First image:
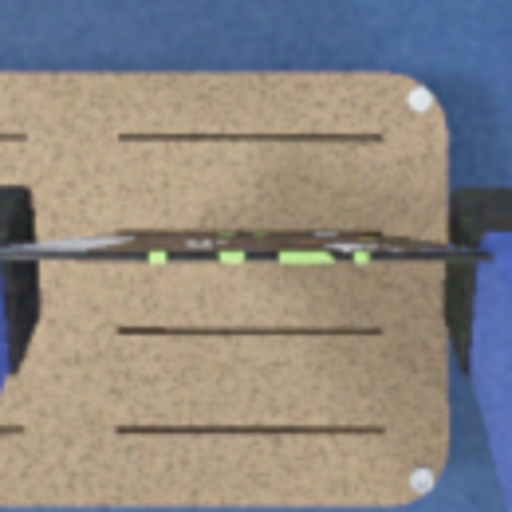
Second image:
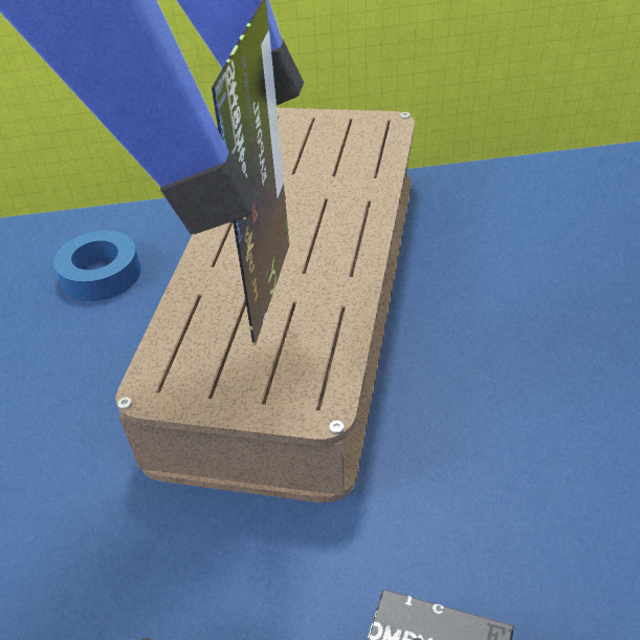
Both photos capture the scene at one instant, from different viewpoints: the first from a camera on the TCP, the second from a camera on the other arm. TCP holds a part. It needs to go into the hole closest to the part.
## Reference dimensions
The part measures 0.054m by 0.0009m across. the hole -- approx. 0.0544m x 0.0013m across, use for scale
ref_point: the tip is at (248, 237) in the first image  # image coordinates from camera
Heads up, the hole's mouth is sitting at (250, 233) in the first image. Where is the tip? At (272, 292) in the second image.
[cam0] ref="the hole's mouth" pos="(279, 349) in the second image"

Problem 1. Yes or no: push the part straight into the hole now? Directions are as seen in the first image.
Yes. It's lined up and straight, so push it straight in.
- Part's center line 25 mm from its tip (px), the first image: (246, 241)
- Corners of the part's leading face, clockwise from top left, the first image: (105, 234), (390, 235), (390, 240), (105, 239)
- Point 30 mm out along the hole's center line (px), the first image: (248, 236)
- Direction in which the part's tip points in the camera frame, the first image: [-0.01, 0.05, 1.00]
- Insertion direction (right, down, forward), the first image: [-0.01, 0.05, 1.00]
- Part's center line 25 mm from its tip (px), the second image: (265, 232)
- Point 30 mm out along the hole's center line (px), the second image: (272, 287)
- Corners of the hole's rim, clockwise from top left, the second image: (292, 303), (295, 304), (265, 401), (262, 401)
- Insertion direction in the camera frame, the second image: [0.08, 0.65, 0.75]
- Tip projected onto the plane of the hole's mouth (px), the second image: (279, 349)
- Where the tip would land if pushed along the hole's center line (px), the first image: (250, 234)
